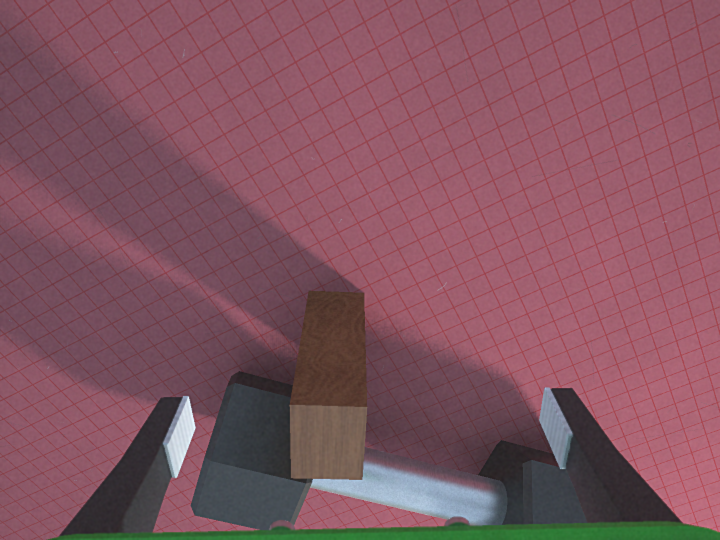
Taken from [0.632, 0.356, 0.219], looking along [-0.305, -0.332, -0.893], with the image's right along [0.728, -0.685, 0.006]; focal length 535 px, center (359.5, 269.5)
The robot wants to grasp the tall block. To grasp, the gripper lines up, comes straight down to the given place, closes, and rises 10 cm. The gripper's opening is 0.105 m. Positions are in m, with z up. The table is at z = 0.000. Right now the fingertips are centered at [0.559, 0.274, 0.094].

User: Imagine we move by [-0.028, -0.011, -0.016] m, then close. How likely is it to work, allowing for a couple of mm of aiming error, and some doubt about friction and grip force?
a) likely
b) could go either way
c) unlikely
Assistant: b

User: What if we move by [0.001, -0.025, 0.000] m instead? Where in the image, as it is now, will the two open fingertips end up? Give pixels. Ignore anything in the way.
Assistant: [256, 454] and [589, 447]

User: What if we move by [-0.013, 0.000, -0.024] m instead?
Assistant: [188, 383] and [489, 376]

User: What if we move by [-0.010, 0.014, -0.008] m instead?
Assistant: [143, 385] and [481, 377]

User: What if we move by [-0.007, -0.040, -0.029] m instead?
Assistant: [284, 426] and [561, 420]
